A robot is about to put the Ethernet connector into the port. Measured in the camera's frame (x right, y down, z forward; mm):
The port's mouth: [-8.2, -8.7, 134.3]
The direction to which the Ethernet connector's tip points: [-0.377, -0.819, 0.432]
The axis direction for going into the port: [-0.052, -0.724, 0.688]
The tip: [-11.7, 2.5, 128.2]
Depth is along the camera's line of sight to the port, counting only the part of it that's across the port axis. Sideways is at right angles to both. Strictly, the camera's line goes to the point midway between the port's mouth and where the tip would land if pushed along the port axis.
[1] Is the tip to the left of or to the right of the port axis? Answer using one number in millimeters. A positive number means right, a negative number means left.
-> -4

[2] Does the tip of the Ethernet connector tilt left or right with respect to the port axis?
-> Left

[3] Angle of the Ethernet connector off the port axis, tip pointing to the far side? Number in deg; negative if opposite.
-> -14

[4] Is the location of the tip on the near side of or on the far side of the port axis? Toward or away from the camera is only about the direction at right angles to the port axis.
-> Far side
